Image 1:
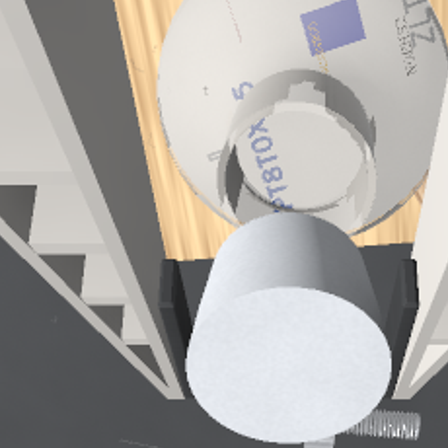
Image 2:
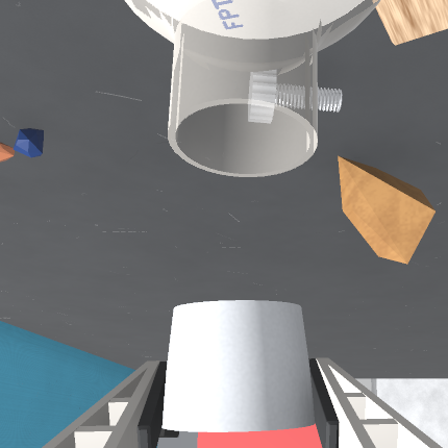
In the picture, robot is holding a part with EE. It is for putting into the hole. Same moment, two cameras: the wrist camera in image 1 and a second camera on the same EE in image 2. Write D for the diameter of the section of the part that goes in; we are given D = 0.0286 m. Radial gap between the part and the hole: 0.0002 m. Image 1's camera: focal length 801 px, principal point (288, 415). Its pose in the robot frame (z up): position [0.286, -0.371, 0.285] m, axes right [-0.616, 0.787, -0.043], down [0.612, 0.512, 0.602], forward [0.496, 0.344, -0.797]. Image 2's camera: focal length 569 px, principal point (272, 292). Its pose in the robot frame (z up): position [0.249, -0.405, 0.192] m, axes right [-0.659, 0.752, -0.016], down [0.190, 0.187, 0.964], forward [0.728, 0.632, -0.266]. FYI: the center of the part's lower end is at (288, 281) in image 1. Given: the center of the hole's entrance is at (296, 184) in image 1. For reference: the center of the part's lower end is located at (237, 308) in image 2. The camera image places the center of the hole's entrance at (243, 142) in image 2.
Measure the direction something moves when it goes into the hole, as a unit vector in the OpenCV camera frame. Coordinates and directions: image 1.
[0.04, -0.60, 0.80]

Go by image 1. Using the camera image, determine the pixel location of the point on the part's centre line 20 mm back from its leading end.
(288, 358)

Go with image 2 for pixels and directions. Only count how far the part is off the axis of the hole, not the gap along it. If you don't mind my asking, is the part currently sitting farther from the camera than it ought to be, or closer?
farther

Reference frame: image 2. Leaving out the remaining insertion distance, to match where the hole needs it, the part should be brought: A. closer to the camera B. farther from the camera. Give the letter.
A

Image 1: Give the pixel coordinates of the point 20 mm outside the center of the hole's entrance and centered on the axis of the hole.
(292, 225)

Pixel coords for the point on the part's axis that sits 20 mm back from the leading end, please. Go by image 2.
(239, 407)

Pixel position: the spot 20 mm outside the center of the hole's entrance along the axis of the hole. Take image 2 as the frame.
(240, 228)

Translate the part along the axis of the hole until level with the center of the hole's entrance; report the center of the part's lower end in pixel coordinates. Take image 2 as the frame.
(243, 149)

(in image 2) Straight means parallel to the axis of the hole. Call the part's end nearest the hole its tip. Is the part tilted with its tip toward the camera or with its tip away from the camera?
It's tilted 7° with its tip toward the camera.

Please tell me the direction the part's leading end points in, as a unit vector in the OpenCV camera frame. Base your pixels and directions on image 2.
[-0.02, -0.99, 0.14]

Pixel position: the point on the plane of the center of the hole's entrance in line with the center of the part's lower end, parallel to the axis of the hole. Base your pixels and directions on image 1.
(296, 198)

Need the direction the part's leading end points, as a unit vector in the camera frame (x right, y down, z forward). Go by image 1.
[0.00, -0.70, 0.72]

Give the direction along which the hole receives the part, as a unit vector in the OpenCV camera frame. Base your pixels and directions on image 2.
[0.02, -0.96, 0.27]

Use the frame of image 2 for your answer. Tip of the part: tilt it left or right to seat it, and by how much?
Right by 3°

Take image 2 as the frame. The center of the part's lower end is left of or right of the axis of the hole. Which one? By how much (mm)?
0 mm
